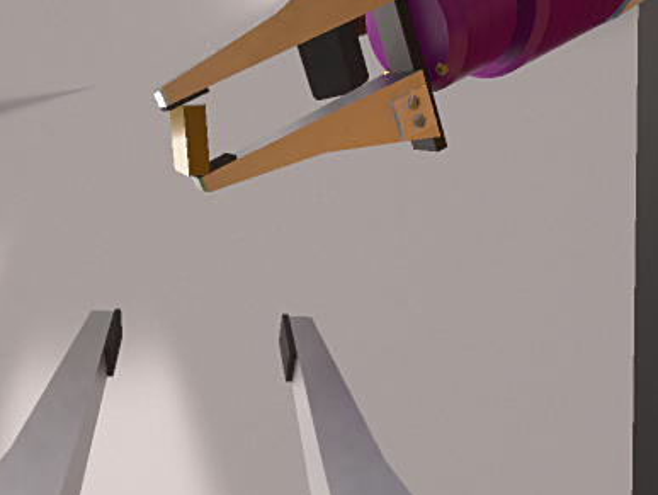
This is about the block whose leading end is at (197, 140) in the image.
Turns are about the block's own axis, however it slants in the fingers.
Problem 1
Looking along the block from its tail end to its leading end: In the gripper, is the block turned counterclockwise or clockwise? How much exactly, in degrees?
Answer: 20° counterclockwise
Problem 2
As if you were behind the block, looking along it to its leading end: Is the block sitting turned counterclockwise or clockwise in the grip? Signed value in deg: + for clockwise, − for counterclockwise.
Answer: -20
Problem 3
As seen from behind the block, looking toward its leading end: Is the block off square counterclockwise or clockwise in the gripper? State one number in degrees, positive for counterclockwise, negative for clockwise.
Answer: +20
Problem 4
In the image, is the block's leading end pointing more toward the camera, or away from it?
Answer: Toward
